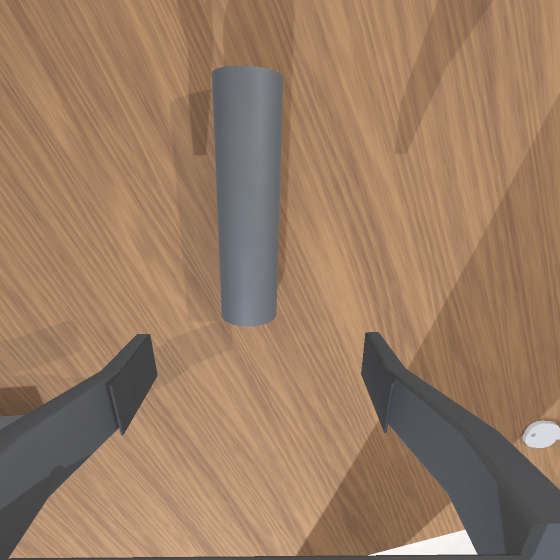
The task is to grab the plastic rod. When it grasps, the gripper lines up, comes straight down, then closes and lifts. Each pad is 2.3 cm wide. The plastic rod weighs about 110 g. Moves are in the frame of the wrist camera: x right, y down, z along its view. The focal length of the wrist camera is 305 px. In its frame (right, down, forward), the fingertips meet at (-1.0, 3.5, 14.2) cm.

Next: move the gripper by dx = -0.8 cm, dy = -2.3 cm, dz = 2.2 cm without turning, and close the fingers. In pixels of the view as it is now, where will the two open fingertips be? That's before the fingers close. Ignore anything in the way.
(157, 301) and (337, 300)

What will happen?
The fingers miss it, and close on air.
